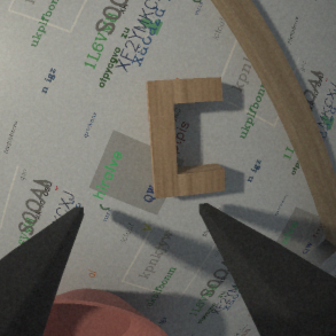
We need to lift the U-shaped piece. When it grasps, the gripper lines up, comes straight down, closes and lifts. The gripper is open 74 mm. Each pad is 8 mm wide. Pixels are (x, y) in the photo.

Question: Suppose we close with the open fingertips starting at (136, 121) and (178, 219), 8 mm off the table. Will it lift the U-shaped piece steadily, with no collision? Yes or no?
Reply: No
